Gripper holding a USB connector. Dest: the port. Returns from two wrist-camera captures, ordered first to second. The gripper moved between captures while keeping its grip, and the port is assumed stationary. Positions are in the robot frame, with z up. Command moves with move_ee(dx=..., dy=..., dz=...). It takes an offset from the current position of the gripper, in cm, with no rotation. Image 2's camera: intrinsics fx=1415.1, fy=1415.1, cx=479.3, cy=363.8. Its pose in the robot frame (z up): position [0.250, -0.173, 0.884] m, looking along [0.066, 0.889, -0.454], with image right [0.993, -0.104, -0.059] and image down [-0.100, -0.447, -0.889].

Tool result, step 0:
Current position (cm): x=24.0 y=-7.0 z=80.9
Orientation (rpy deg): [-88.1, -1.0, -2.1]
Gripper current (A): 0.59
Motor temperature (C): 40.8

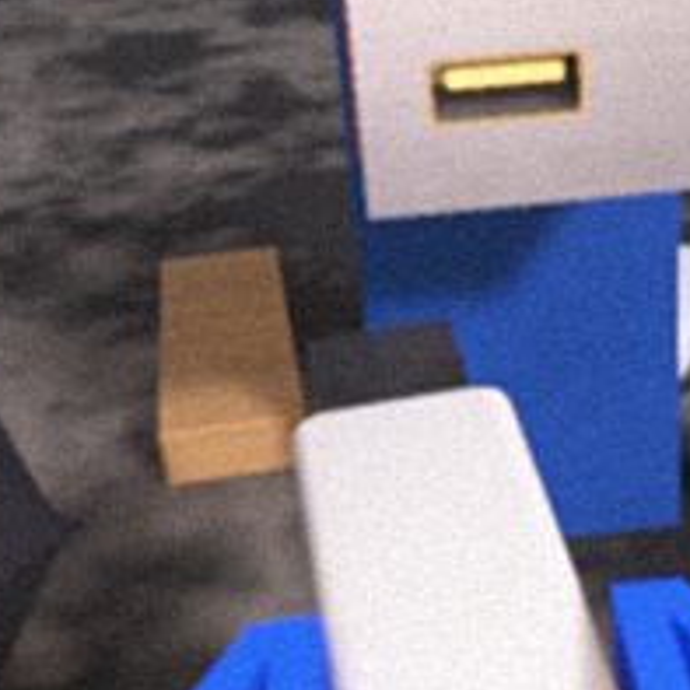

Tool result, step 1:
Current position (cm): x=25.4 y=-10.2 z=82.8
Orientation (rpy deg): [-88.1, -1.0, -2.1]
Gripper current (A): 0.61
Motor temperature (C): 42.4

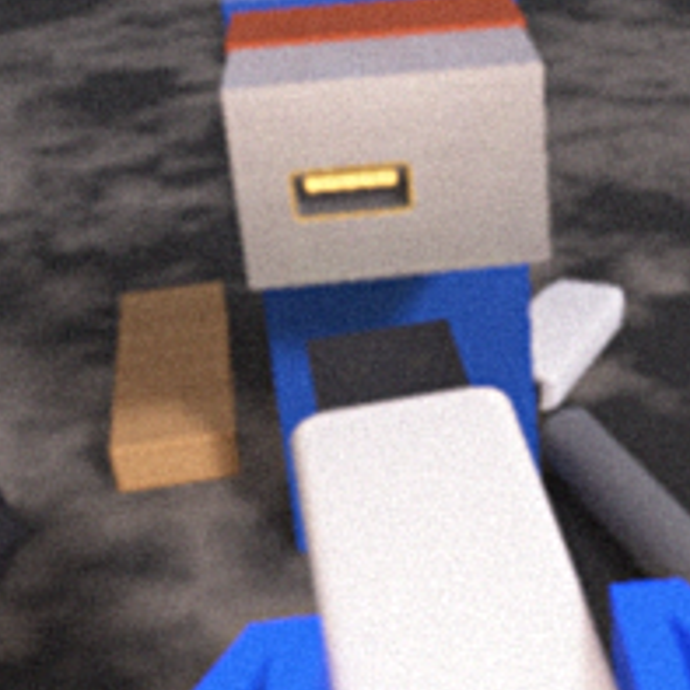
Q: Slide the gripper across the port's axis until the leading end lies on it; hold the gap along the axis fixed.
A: move_ee(dx=-0.1, dy=0.0, dz=0.0)
